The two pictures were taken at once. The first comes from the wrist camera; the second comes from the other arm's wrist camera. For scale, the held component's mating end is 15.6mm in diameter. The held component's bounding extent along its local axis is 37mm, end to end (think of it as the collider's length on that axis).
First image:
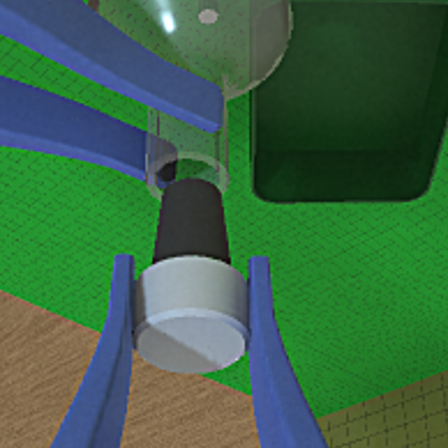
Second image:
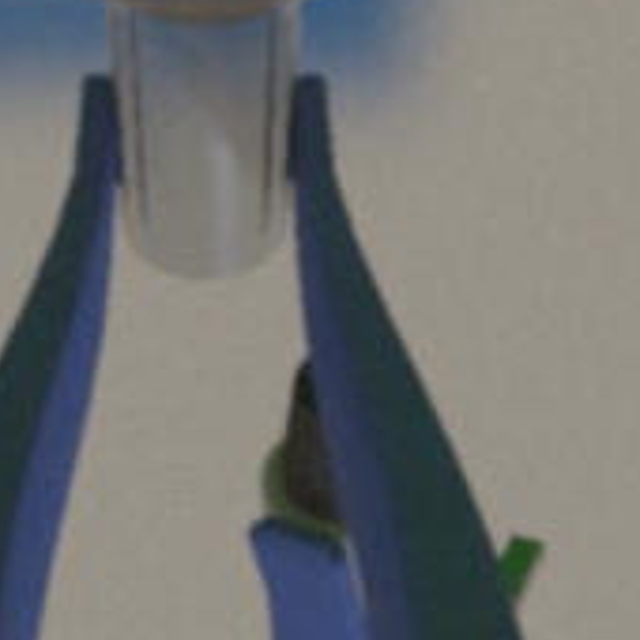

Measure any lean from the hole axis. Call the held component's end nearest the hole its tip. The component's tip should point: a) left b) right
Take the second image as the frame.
b
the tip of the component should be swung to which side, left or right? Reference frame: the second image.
right
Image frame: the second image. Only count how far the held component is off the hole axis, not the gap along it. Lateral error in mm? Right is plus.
18.7 mm
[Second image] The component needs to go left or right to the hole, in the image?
Left
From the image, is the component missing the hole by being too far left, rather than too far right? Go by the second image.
No
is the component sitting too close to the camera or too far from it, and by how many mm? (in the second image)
too close to the camera, 7.8 mm
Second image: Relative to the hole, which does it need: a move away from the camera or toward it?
away
